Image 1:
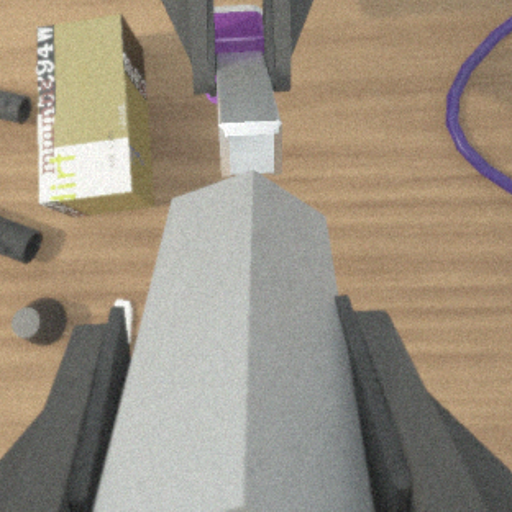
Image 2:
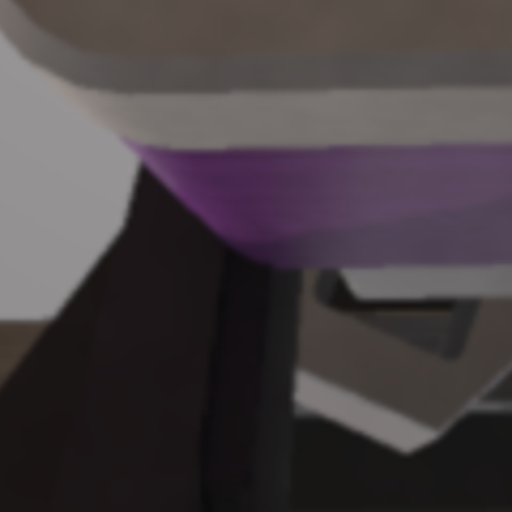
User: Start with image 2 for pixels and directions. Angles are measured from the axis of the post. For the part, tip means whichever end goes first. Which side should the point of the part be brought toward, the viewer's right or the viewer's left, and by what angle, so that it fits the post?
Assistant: The viewer's left, 5°
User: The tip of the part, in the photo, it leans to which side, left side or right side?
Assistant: right
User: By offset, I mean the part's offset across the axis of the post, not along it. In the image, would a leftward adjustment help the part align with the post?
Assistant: No
